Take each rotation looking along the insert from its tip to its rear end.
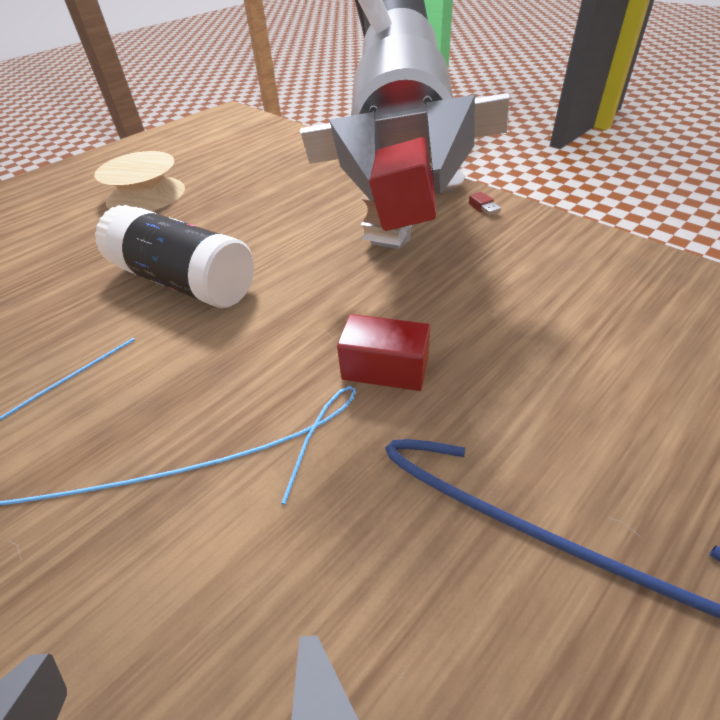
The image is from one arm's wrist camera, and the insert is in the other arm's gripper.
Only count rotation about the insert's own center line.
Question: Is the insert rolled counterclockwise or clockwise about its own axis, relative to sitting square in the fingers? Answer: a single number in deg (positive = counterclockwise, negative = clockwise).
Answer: 6.9
